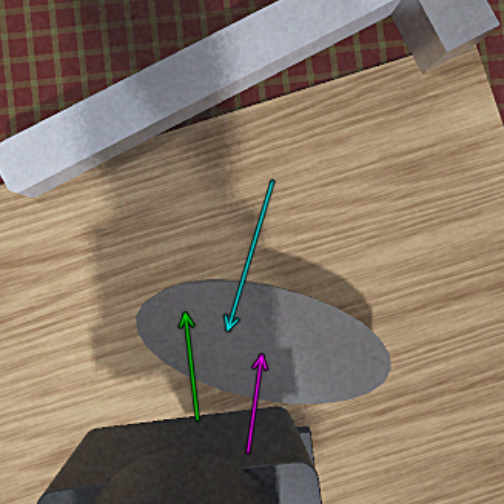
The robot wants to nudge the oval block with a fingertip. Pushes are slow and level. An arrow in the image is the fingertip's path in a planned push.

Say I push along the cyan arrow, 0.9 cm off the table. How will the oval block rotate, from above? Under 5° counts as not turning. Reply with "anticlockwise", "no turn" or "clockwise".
anticlockwise
